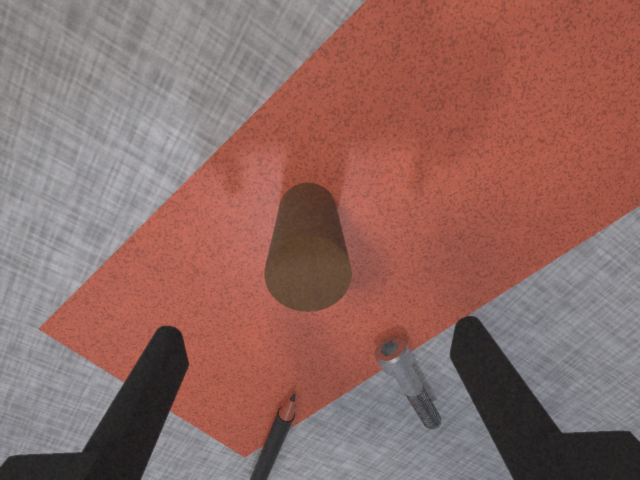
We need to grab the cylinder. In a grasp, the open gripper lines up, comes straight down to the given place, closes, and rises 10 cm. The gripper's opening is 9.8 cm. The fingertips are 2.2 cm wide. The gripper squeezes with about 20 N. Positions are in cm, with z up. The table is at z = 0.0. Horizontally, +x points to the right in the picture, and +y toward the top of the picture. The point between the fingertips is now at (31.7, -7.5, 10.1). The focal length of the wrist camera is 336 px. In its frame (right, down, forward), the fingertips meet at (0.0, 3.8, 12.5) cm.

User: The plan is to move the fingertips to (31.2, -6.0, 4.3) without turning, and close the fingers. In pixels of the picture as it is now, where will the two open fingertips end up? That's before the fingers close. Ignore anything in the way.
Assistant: (209, 242) and (402, 237)

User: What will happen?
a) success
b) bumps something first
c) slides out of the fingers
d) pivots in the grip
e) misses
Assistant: a

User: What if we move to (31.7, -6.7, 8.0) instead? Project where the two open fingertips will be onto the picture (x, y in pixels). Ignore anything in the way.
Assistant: (200, 296) and (434, 289)

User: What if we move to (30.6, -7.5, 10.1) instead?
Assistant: (157, 346) and (421, 338)

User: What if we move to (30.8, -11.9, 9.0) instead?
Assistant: (192, 404) and (406, 396)

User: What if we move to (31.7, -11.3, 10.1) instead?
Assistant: (202, 417) and (435, 408)

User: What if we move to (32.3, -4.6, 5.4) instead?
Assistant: (222, 226) and (434, 221)

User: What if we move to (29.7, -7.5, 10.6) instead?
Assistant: (127, 356) and (402, 347)

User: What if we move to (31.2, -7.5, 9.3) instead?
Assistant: (181, 331) and (430, 323)

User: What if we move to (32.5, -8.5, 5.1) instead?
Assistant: (239, 293) and (426, 287)
